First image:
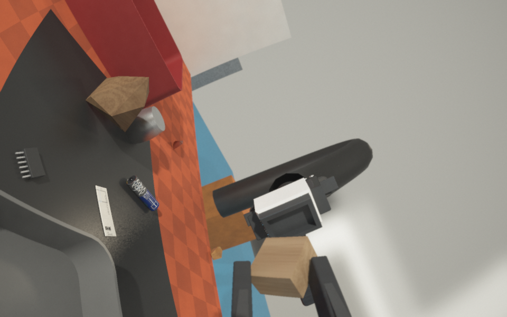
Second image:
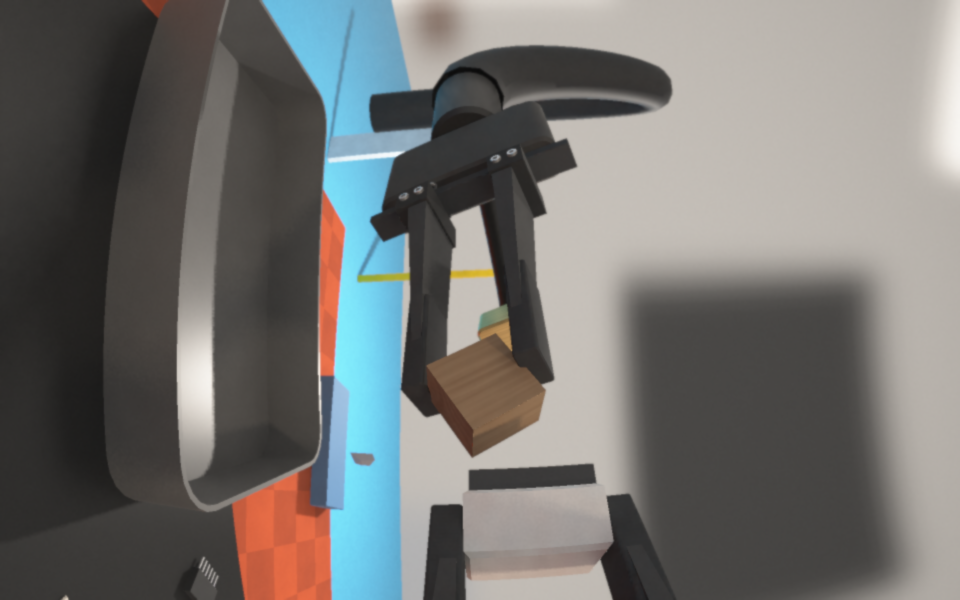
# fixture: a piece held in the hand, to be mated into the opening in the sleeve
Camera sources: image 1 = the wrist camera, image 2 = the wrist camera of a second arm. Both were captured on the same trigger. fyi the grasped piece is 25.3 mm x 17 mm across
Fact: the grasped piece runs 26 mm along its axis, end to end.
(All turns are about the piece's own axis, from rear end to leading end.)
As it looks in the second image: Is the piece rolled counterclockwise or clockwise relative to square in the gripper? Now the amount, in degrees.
Clockwise, 29°
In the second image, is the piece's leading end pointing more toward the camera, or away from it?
Toward
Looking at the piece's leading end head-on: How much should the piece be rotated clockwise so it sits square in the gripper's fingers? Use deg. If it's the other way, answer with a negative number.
-29
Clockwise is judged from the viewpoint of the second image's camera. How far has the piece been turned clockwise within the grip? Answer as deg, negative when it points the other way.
29
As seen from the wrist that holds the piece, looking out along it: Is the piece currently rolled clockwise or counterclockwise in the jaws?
Counterclockwise
